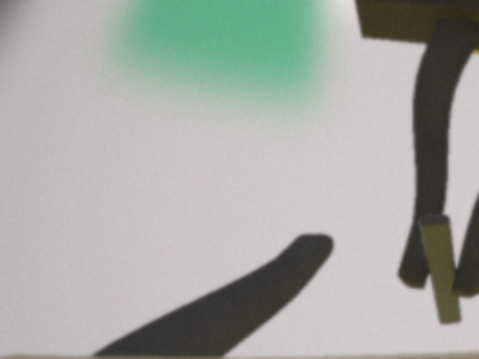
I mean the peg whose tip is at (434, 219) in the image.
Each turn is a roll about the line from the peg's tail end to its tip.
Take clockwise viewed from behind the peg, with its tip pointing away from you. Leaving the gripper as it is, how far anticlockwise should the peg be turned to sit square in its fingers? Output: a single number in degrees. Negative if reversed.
18
